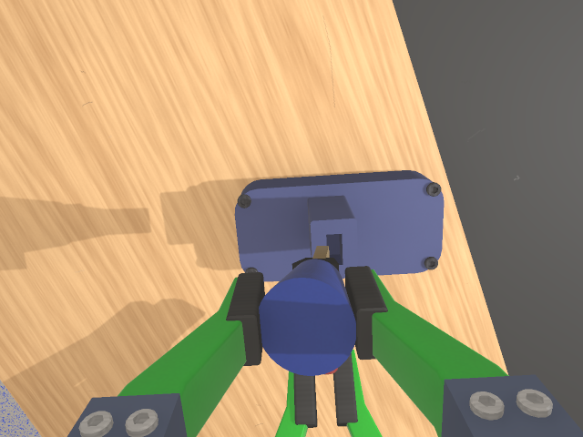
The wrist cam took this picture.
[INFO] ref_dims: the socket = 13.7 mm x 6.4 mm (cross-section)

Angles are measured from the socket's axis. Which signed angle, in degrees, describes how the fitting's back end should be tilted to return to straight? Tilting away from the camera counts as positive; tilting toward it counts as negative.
+3°

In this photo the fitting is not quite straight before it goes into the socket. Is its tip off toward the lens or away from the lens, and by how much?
Away from the lens, 3°

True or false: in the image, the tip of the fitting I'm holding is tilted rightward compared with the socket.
True

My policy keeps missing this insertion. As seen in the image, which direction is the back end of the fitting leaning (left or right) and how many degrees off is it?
Left, 9 degrees

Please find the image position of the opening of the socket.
(334, 249)

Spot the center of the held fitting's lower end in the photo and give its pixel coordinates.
(323, 259)

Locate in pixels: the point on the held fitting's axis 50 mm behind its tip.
(306, 324)

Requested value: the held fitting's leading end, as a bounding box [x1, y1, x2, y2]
[317, 245, 329, 273]

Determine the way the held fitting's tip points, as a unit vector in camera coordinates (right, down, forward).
[0.17, -0.28, 0.95]

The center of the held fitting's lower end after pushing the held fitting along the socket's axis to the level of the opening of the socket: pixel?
(322, 250)

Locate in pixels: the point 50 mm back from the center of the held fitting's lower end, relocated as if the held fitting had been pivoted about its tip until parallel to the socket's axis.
(335, 329)

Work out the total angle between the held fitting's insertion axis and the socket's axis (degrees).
9°
